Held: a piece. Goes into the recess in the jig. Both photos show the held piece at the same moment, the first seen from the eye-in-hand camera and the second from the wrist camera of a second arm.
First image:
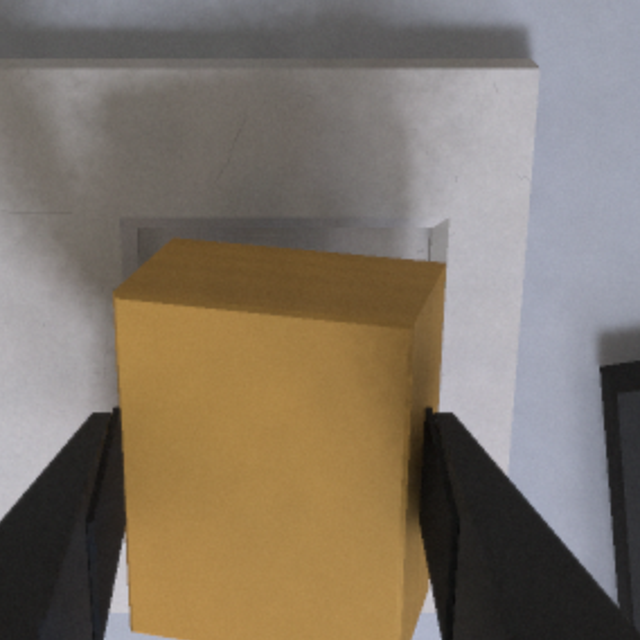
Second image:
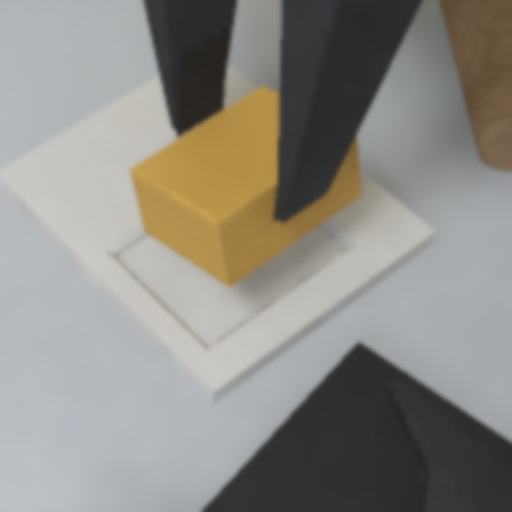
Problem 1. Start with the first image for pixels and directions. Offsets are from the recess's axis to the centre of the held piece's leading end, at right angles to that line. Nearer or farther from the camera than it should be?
nearer
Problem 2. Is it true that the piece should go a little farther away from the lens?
Yes
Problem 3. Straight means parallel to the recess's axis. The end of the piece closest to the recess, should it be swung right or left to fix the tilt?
It should be swung left.
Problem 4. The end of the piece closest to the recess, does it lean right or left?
It leans right.
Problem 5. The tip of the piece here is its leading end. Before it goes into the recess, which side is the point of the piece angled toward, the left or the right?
It's angled toward the right.
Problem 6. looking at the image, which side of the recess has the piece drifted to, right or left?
right
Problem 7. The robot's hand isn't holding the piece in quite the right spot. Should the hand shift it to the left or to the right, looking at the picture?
It should shift it to the left.
